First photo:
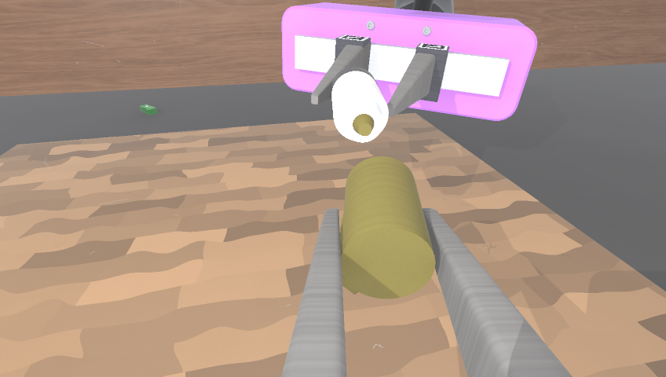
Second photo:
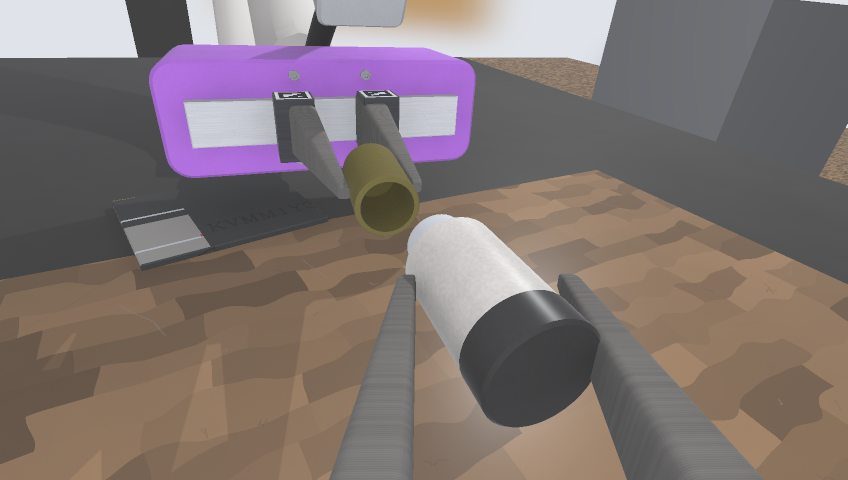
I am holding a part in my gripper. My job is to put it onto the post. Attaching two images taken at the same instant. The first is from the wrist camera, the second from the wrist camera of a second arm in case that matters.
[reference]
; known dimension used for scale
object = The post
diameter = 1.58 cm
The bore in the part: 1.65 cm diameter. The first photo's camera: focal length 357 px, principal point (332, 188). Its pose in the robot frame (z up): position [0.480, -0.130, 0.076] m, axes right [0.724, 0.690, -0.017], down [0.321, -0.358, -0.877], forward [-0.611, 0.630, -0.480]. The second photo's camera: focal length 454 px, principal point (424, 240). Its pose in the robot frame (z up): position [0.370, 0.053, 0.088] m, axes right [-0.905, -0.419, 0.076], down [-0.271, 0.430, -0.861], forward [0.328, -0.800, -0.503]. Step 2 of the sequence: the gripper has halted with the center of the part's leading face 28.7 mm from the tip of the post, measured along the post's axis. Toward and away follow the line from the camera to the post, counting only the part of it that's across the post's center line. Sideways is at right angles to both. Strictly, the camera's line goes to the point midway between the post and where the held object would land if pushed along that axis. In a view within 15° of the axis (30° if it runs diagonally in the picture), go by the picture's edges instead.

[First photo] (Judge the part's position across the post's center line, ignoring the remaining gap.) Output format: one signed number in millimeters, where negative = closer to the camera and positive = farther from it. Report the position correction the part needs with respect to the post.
-6.3
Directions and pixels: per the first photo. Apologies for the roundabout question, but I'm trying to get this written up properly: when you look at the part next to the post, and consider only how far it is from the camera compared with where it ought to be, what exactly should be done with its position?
Move it closer to the camera
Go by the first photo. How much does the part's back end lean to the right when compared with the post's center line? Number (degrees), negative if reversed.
-5
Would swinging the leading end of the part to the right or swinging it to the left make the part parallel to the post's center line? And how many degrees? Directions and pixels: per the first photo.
left, 5°
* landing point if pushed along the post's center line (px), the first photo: (368, 146)
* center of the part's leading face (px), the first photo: (380, 187)
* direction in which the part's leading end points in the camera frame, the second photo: [0.26, 0.47, -0.84]
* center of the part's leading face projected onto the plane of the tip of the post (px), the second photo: (420, 253)
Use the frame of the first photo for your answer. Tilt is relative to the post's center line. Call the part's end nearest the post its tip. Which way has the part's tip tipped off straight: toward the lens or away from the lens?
Away from the lens, by 2°.
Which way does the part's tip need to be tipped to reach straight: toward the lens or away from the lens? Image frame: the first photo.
Toward the lens, by 2°.
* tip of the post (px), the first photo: (365, 130)
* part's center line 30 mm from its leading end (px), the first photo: (386, 257)
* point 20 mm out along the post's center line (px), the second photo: (402, 199)
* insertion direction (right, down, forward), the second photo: [0.35, 0.46, -0.81]
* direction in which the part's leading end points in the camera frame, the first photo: [0.07, -0.51, 0.86]
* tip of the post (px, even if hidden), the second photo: (427, 231)
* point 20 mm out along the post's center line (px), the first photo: (372, 154)
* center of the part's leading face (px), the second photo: (387, 207)
